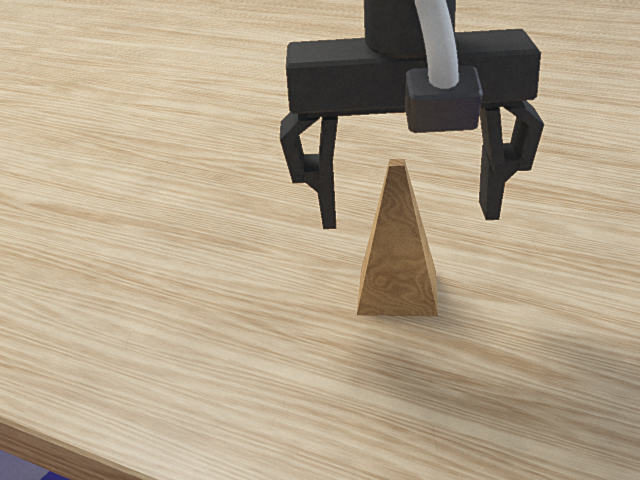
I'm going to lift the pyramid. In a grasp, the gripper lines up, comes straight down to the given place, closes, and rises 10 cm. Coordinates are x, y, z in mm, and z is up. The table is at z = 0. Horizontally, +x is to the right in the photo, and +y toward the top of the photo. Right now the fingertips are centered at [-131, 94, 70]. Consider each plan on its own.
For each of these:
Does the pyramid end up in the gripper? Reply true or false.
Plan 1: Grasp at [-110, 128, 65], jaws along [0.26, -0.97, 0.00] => false
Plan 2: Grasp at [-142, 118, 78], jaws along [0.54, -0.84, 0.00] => true
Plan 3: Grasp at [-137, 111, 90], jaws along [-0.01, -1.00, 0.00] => true
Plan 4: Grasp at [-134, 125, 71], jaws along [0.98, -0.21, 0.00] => true
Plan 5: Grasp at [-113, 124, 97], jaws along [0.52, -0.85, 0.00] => false
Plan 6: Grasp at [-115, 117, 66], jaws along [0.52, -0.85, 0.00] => false
